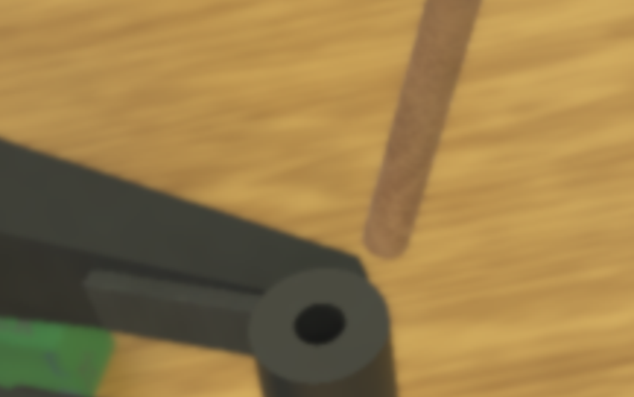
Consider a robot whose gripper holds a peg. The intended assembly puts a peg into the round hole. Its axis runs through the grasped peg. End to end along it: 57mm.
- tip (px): (385, 240)
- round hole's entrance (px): (319, 323)
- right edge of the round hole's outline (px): (345, 319)
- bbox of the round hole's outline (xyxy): [293, 303, 346, 345]
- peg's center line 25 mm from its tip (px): (445, 27)
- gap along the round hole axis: 11.0 mm
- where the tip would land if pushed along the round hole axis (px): (393, 320)
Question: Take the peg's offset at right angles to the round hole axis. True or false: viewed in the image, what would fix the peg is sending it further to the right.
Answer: False
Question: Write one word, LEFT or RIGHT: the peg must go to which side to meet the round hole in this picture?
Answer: LEFT
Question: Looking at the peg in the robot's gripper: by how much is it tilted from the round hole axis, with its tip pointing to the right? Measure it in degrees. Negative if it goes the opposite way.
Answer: -15
